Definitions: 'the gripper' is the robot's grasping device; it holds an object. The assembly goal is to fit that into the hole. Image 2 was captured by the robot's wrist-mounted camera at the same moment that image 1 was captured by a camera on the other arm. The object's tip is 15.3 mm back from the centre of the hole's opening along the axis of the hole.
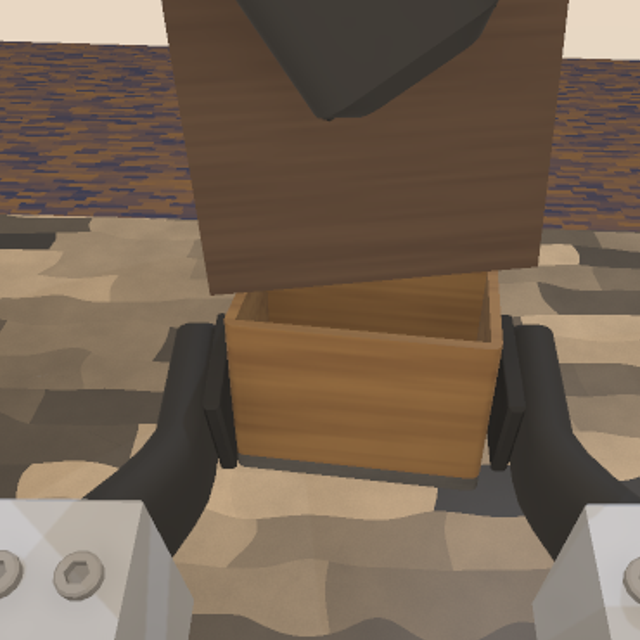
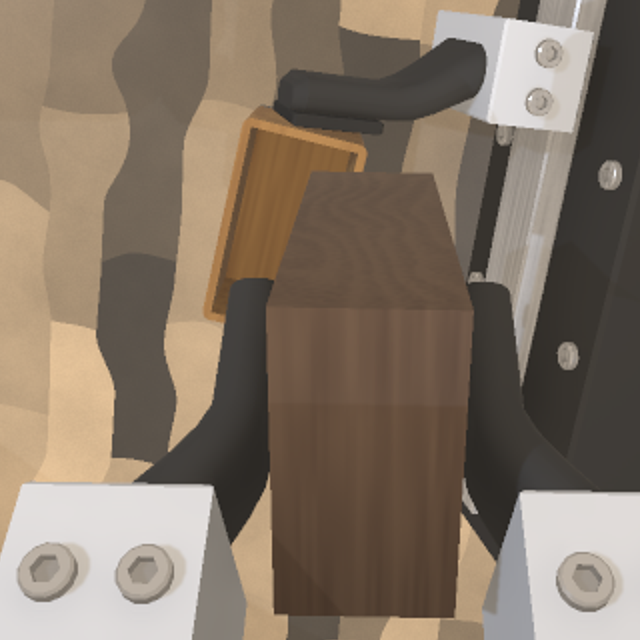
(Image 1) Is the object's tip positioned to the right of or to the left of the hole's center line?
Left
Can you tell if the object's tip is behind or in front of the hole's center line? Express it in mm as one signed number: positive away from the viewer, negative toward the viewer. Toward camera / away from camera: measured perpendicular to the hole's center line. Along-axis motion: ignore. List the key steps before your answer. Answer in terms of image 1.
Image 1: tip at (365,241), hole at (368,293)
Image 2: tip at (370,276), hole at (283,234)
Let g be the gap along the axis, d the offset away from image 1's camera, and s the offset to the right in image 1
s ≈ -0.7 mm
In image 1 it looks 5.4 mm out along the axis: 0.84 g + 0.54 d = 5.4
In image 2 it looks 14.0 mm across the axis (right is positive): -1.0 d - 0.06 s = 14.0
Solving: g = 15.4 mm, d = -14.0 mm
Answer: -14.0
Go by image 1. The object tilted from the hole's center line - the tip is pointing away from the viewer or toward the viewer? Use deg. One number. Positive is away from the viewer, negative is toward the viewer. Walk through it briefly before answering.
If it were straight, the object would be seen about 61° from end-on
It's seen about 64° from end-on
Its rear end leans 64 - 61 = 3° away from the viewer, so its tip points toward the viewer
Answer: -3
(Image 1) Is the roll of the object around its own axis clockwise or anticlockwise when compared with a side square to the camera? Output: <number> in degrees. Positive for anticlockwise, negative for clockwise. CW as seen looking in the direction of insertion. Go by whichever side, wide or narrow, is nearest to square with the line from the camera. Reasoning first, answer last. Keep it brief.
Across its tip, its midline runs from (214,254) to (511,229)
Square to the camera, that would run from (215,246) to (515,237)
So it's rolled about 7° anticlockwise
Answer: +7
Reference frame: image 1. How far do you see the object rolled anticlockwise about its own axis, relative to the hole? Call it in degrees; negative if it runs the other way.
+13
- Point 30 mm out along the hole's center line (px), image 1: (379,62)
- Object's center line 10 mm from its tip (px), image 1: (362,149)
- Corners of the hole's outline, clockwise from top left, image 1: (265,251), (487,269), (491,342), (235,319)
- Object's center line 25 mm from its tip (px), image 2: (369,344)
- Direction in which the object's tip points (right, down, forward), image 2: [0.01, -0.33, 0.94]
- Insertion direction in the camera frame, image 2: [-0.05, -0.28, 0.96]
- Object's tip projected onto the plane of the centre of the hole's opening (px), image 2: (365,251)
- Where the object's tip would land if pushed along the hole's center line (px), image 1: (360,356)
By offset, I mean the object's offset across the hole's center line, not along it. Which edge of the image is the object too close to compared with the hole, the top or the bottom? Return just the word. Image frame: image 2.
bottom
